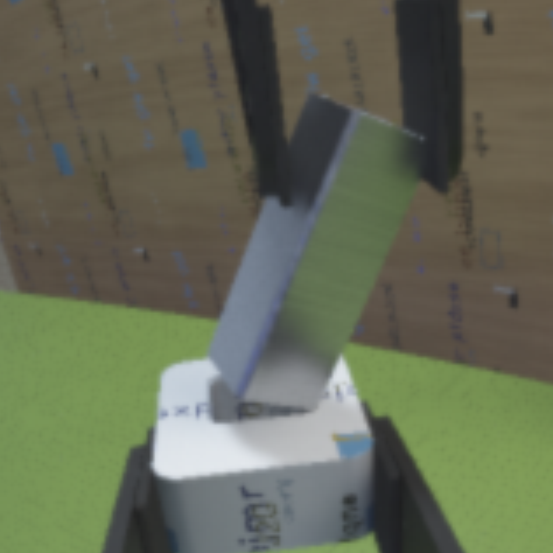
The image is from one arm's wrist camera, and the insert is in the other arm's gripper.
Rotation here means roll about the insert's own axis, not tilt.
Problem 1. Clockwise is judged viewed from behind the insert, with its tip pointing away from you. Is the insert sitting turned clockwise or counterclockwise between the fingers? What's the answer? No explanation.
counterclockwise
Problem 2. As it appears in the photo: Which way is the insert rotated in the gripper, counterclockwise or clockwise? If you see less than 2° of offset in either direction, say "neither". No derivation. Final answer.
counterclockwise
